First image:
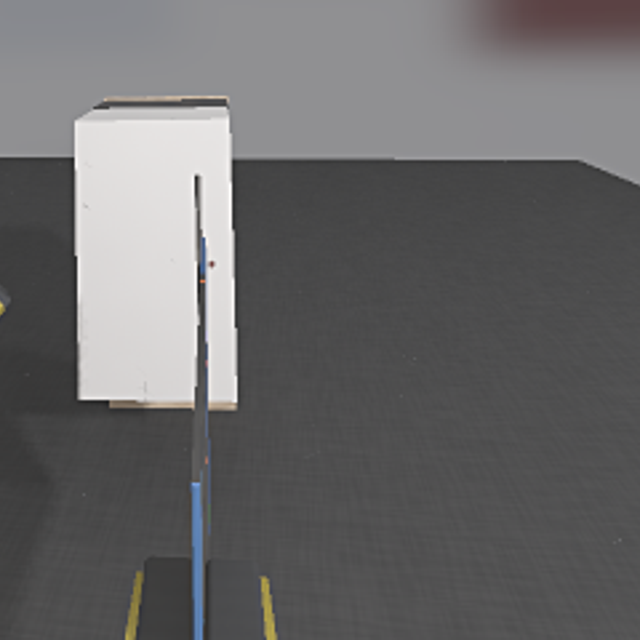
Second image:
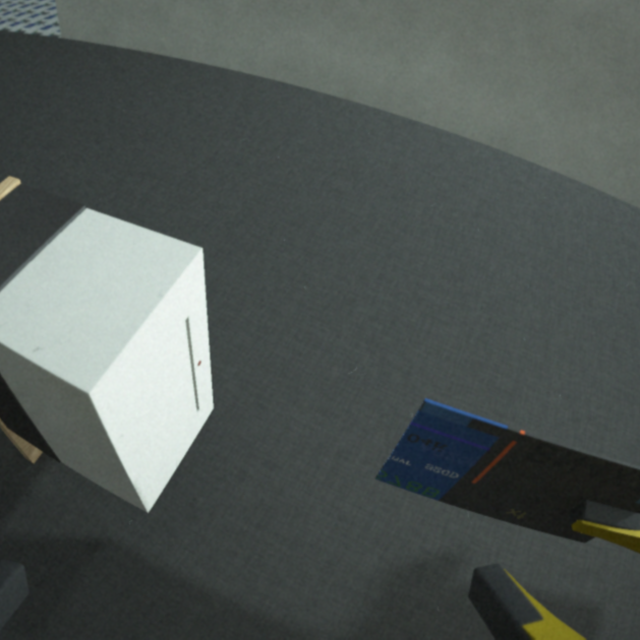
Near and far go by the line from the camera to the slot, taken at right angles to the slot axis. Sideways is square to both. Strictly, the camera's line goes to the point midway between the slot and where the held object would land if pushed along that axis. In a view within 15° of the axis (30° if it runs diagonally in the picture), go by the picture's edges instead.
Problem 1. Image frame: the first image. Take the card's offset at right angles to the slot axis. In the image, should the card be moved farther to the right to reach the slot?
No
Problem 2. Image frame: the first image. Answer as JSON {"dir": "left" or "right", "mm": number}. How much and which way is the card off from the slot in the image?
{"dir": "right", "mm": 2.2}
